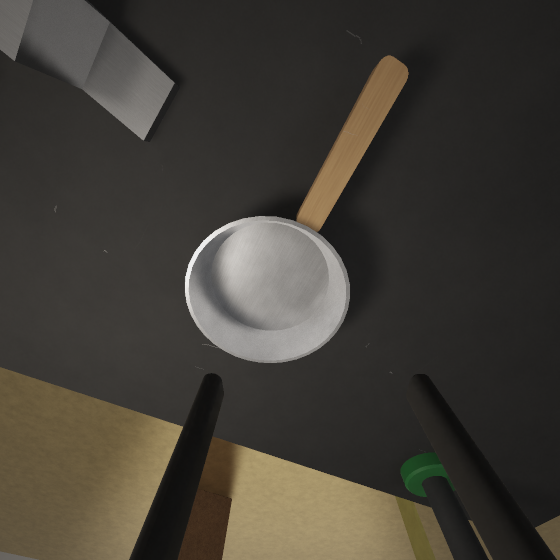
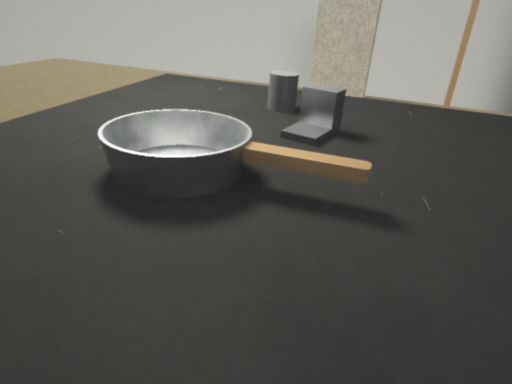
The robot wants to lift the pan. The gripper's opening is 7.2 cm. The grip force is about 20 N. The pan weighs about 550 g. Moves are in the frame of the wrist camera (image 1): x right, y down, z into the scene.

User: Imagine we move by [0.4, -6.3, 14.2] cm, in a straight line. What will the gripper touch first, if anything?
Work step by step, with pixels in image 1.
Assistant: Path of the gripper's tip: [313, 384] to [297, 258]
Height above the table: 17.3 cm to 1.7 cm
After 12.9 cm, a finger hits the pan at [343, 273].
Answer: The pan
